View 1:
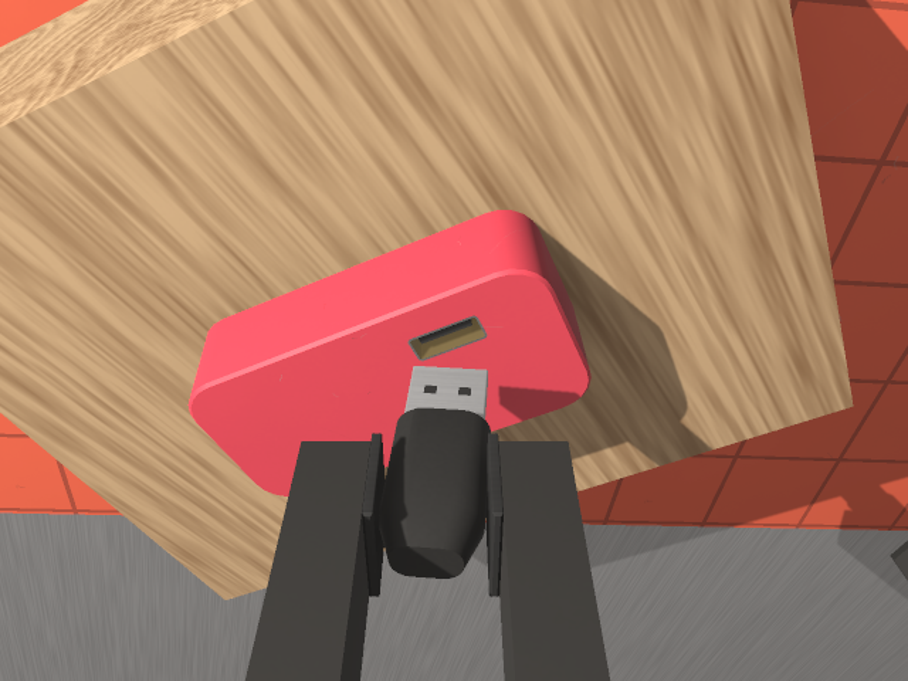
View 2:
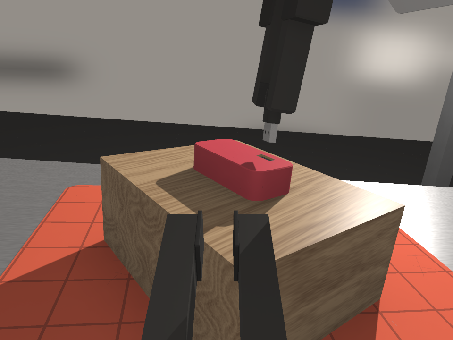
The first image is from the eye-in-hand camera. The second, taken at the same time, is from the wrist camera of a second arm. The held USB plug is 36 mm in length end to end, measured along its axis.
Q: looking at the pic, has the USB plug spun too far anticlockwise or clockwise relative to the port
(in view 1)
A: clockwise
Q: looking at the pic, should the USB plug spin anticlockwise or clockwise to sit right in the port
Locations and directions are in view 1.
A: anticlockwise
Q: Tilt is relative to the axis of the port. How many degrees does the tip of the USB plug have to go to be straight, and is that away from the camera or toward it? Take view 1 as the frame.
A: 3°, toward the camera
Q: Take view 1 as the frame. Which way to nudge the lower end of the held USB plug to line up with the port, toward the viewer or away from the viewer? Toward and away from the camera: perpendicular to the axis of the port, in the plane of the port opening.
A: away
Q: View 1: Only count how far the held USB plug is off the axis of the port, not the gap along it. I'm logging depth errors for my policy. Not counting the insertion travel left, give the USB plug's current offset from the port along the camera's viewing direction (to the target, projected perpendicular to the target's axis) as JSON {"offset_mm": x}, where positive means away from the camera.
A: {"offset_mm": -1.0}
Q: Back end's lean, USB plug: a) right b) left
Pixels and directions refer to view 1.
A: b
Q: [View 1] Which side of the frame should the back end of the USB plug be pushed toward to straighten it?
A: Right
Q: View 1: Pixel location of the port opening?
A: (447, 338)
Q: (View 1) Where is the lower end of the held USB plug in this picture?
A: (450, 377)
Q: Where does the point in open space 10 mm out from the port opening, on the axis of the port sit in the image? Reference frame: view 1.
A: (450, 378)
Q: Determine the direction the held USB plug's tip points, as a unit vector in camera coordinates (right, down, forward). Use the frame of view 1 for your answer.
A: [0.08, -0.61, 0.79]
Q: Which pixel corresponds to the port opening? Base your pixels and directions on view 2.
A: (265, 157)
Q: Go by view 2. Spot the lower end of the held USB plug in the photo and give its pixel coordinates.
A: (268, 141)
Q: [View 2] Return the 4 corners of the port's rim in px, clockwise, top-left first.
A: (256, 155), (261, 154), (274, 159), (269, 160)
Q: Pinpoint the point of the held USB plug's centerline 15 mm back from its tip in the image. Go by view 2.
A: (271, 118)
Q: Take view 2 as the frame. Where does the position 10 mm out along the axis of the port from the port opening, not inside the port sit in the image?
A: (267, 142)
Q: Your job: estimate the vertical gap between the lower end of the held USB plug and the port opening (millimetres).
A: 10.8 mm
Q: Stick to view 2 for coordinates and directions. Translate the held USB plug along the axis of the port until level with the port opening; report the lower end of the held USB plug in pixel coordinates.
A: (267, 157)
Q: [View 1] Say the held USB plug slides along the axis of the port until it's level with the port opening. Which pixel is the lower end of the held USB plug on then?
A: (447, 334)
